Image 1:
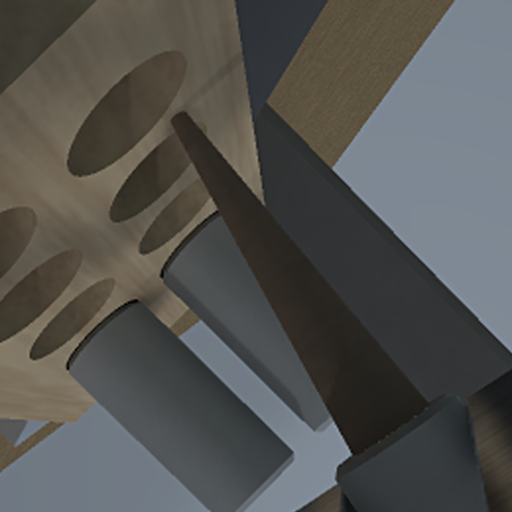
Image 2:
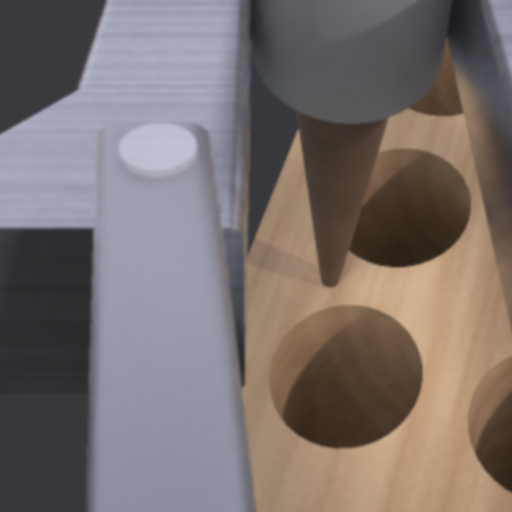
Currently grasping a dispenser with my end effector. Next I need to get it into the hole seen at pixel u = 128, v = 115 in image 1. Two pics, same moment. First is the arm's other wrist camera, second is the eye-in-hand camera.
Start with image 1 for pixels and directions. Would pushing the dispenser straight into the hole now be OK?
Not yet. Tilt the dispenser's rear end 11° to the right, pivoting on its leading end. Shift the dispenser 4 mm to the left and 11 mm toward the viewer. Then push it straight in.
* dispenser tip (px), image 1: [178, 117]
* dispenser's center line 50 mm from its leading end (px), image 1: [425, 480]
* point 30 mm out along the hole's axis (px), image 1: [336, 324]
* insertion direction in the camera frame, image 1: [-0.71, -0.70, -0.08]
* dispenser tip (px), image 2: [330, 279]
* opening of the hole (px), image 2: [345, 373]
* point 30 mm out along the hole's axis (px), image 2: [301, 217]
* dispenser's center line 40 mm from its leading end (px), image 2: [345, 69]
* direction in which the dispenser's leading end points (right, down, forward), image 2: [0.00, 0.66, 0.75]
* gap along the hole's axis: 0 mm
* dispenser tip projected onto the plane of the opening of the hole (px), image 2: [330, 280]
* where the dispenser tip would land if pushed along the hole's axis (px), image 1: [175, 114]

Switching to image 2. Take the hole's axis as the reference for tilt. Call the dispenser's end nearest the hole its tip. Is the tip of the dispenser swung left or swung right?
It's swung left.

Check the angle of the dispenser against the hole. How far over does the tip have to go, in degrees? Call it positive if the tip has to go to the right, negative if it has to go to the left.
+9°

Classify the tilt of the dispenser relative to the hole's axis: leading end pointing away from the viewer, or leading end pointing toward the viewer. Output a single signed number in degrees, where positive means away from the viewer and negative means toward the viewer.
6

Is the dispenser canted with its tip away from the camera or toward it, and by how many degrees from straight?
Tip away from the camera, 6°
